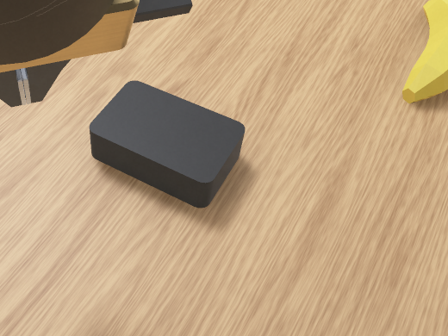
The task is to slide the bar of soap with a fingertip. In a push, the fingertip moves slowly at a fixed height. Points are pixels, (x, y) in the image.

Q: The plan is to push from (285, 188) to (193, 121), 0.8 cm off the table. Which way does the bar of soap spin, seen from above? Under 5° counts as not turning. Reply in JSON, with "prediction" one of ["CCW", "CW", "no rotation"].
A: {"prediction": "CCW"}
